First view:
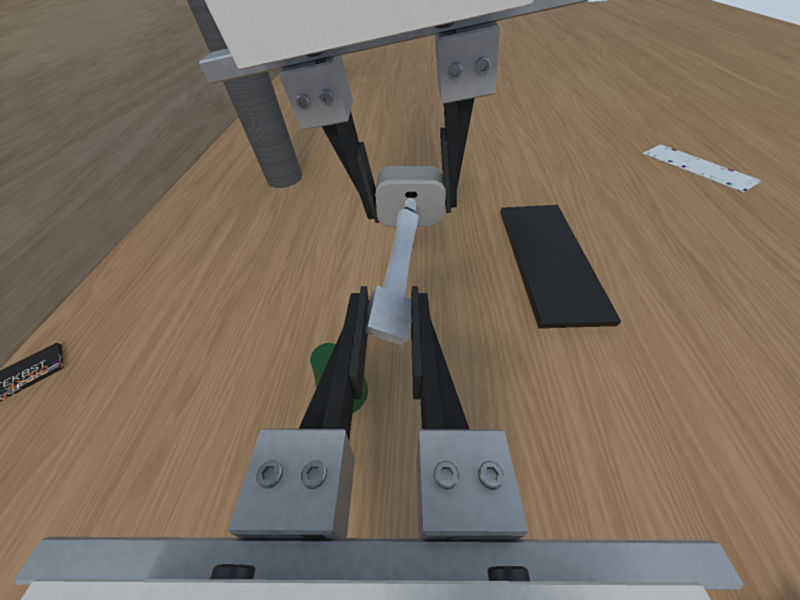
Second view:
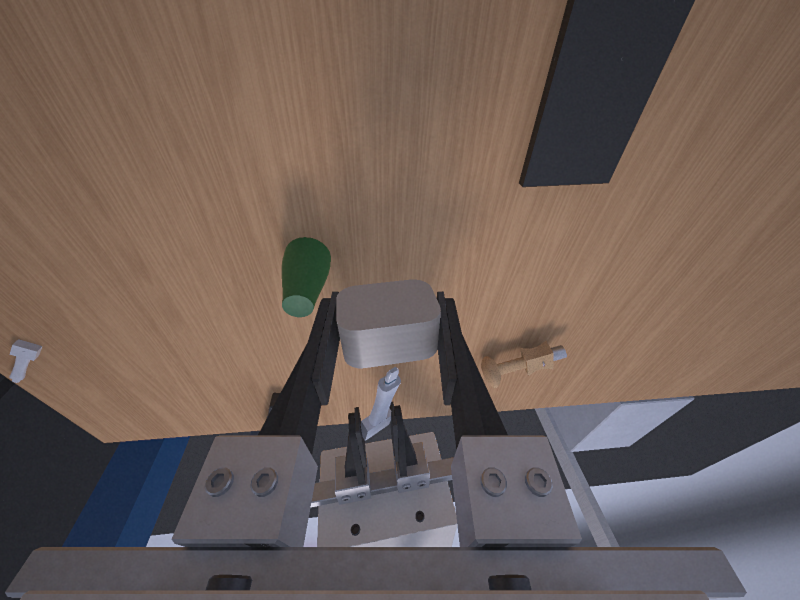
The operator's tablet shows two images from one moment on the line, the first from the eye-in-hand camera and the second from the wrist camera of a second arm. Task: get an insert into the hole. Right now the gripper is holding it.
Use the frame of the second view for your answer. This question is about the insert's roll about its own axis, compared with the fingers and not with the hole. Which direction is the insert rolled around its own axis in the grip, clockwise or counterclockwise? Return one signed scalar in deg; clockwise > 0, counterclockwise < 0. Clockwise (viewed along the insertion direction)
+26
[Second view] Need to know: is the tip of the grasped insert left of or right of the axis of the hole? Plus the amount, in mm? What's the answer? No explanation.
right, 0.1 mm
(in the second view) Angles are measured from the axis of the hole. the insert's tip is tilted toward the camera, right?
yes
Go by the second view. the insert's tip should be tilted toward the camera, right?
no
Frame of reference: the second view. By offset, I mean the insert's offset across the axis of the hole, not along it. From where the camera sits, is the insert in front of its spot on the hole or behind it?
in front
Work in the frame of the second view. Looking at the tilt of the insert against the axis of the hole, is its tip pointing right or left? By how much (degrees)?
right, 10°
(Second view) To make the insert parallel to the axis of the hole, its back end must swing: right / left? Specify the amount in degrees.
right, 10°
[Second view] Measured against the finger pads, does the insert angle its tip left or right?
right
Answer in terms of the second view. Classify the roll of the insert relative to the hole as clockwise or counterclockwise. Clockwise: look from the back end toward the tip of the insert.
clockwise
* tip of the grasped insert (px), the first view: [411, 199]
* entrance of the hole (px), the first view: [411, 194]
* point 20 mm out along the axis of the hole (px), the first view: [412, 219]
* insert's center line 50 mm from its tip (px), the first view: [390, 309]
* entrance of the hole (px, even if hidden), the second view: [392, 352]
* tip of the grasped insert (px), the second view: [393, 370]
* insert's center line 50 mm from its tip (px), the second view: [376, 421]
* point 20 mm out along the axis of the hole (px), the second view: [394, 392]
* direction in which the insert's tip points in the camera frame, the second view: [0.17, -0.63, -0.75]
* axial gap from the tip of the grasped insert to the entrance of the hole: 6.8 mm
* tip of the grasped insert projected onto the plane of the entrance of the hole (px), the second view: [392, 355]
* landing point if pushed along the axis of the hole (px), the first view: [411, 192]
